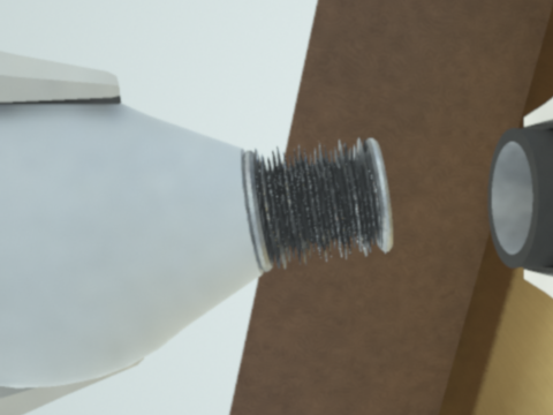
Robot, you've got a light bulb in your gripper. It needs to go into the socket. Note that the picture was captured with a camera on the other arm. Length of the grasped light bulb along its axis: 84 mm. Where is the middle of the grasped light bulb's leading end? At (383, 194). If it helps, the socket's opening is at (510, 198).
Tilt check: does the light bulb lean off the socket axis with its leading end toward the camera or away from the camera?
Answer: Toward
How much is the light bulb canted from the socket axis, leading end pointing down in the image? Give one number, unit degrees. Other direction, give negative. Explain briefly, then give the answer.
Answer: Leading end at (383, 194)
50 mm back along its center line: (113, 230)
If it were straight, that would be at (105, 193)
The difference has a component of 37.1 px down in the image
At about 5.34 px/mm, that's 37.1 / 5.34 = 6.9 mm
Its back end leans asin(6.9 / 50) = 8° that way, so its leading end points up in the image
Final answer: -8
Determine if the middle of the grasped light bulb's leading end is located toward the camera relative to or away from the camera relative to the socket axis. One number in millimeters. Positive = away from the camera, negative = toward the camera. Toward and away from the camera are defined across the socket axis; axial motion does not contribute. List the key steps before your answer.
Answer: Leading end at (383, 194), socket at (510, 198)
Gap along the axis ≈ 30.2 mm
Pushed straight in, it lands at (511, 195)
Its miss has a component of 1.0 px toward the camera
Scale that way ≈ 1.5 px/mm
Offset = 1.0 / 1.5 = 0.7 mm
Final answer: -0.7
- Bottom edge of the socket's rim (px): (510, 253)
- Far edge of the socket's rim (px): (491, 197)
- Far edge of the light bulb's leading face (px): (377, 194)
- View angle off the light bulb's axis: 84 deg
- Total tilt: 9 deg
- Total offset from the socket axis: 1.0 mm
